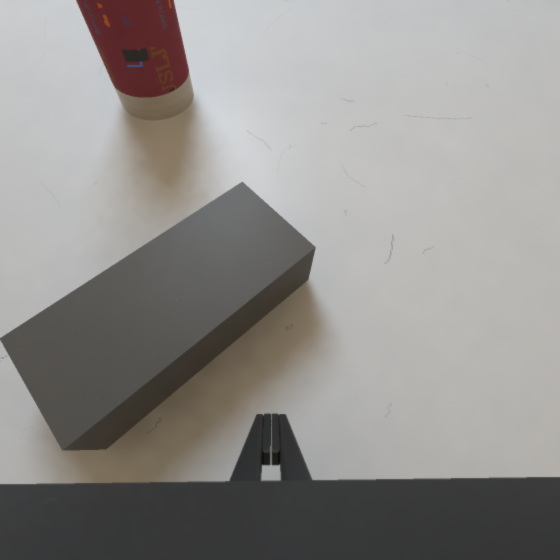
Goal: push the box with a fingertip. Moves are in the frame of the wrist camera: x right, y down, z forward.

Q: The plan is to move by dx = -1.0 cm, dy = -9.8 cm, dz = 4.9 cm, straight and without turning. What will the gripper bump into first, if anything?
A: The box
